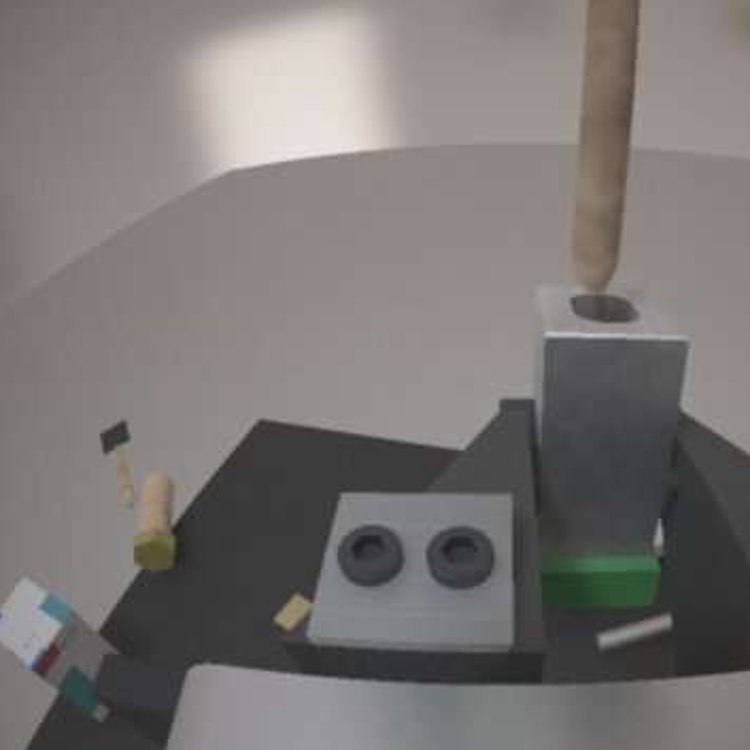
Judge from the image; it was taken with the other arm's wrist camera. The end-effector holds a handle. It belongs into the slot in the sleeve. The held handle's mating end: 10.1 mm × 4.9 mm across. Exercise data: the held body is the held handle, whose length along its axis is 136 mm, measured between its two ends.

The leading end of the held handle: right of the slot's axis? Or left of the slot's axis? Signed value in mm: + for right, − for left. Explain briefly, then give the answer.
Leading end at (591, 286), slot at (603, 307)
Gap along the axis ≈ 3.0 mm
Pushed straight in, it lands at (590, 306)
Its miss has a component of 13.8 px left
Scale that way ≈ 7.09 px/mm
Offset = 13.8 / 7.09 = 1.9 mm
So: -1.9
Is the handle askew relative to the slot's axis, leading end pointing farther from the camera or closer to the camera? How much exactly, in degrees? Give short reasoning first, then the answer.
Leading end at (591, 286)
30 mm back along its center line: (608, 70)
If it were straight, that would be at (598, 70)
The difference has a component of 0.8 px closer to the camera
At about 1.03 px/mm, that's 0.8 / 1.03 = 0.8 mm
Its tail end leans asin(0.8 / 30) = 2° that way, so its leading end points farther from the camera
So: Farther, 2°
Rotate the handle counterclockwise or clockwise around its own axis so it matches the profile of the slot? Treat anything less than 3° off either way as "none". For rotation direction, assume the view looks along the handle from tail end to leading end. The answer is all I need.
Clockwise
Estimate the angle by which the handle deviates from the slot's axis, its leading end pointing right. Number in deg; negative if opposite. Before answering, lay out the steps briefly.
Leading end at (591, 286)
30 mm back along its center line: (608, 70)
If it were straight, that would be at (598, 70)
The difference has a component of 10.1 px right
At about 7.88 px/mm, that's 10.1 / 7.88 = 1.3 mm
Its tail end leans asin(1.3 / 30) = 2° that way, so its leading end points left
So: -2
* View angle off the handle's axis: 74°
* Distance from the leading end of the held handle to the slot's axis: 2.0 mm
